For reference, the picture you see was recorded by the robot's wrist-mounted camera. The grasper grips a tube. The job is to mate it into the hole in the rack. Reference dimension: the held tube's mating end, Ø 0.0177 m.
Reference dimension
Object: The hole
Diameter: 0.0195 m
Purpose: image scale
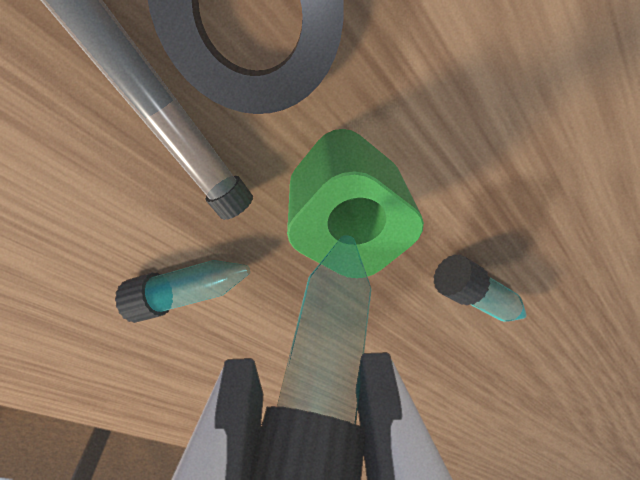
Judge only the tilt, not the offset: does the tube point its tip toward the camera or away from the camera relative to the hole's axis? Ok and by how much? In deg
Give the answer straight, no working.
11 deg toward
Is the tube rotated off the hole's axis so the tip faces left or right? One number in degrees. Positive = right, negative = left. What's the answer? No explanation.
+17
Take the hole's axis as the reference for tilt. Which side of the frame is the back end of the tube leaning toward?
Left
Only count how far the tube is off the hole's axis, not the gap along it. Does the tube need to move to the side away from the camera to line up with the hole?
Yes
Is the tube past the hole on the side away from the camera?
No
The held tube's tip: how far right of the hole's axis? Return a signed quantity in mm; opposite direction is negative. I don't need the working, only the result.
-4
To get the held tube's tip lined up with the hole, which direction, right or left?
Right
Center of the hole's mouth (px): (356, 222)
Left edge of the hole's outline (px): (328, 228)
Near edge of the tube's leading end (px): (346, 235)
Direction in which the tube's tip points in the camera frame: [0.19, -0.80, 0.57]
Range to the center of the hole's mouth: 10.5 cm
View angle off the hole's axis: 38 deg
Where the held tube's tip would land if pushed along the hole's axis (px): (344, 220)
